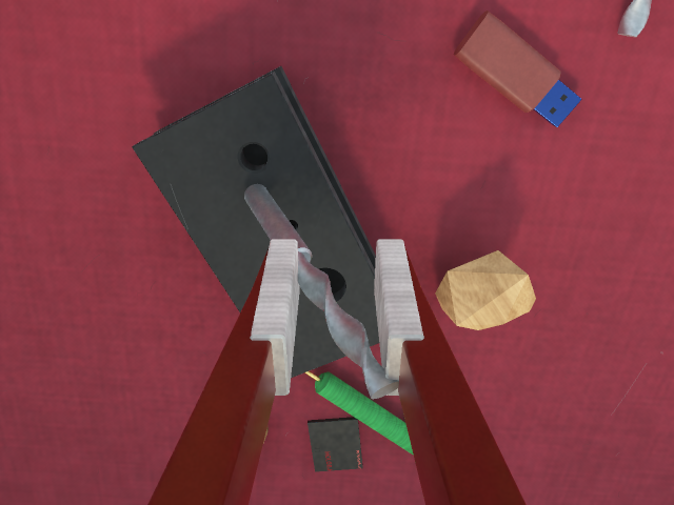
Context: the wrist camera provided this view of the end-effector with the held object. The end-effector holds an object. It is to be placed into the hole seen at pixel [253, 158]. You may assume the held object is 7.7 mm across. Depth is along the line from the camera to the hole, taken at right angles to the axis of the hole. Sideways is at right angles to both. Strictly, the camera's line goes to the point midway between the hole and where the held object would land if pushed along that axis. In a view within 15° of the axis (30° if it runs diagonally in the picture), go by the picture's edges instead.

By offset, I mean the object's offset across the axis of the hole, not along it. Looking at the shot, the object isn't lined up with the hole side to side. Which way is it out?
Right
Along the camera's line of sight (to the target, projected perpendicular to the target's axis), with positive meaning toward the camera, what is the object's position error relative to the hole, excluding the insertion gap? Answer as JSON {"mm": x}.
{"mm": -9.7}
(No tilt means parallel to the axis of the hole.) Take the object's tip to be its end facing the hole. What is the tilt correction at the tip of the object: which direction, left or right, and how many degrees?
Right, 29°
